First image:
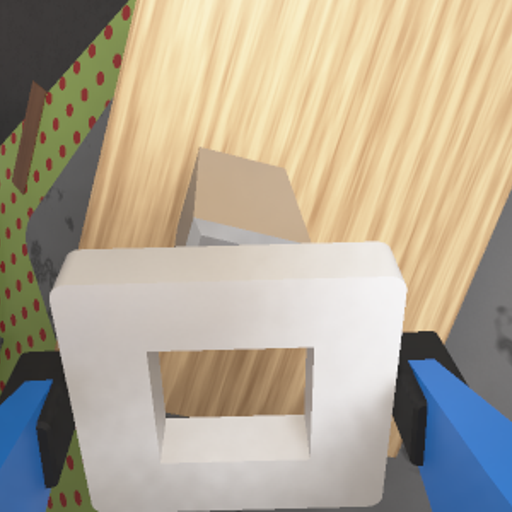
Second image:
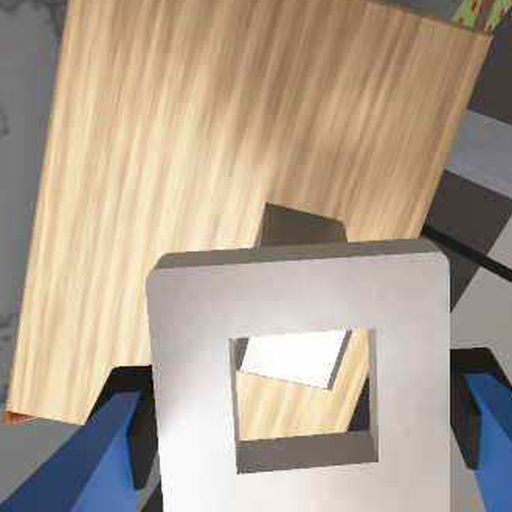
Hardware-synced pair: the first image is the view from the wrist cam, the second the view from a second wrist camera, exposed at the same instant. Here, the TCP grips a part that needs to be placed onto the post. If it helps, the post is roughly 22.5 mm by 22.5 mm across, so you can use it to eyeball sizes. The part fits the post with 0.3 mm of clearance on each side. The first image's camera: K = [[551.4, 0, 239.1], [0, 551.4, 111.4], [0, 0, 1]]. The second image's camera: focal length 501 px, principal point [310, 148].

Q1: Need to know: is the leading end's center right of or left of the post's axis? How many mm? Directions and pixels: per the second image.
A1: Right, 1 mm
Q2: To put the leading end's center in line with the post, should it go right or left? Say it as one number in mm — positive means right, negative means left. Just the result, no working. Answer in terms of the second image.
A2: -1
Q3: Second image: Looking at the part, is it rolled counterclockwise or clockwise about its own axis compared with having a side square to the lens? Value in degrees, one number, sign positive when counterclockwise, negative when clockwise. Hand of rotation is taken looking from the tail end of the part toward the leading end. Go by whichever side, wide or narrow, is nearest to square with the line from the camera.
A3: -3
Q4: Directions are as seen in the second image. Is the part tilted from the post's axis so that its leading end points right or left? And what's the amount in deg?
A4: Left, 2°
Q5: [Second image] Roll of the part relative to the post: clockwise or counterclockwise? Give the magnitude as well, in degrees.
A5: Counterclockwise, 18°
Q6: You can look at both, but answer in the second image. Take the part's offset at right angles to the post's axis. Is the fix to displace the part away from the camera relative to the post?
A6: Yes
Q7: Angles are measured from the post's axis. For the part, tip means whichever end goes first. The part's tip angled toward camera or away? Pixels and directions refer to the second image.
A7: away
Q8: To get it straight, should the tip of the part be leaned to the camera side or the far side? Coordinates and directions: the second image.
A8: Lean it 9° to the camera side.
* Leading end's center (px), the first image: [233, 365]
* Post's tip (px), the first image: [237, 291]
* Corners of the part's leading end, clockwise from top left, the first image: [63, 248], [392, 239], [370, 460], [103, 467]
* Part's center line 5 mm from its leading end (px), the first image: [232, 392]
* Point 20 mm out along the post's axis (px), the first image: [242, 368]
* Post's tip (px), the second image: [295, 342]
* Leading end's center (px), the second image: [303, 374]
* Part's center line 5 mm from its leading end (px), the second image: [304, 391]
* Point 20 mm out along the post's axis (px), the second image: [296, 420]
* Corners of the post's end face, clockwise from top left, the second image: [262, 293], [351, 314], [325, 388], [240, 370]
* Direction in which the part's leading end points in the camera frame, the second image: [-0.07, -0.12, 0.99]
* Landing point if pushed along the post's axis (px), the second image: [301, 324]
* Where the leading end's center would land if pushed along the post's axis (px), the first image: [230, 311]
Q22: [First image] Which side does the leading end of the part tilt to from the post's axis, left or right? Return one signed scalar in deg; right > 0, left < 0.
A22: 2
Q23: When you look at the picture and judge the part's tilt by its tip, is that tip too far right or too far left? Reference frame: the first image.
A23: The tip is too far right.
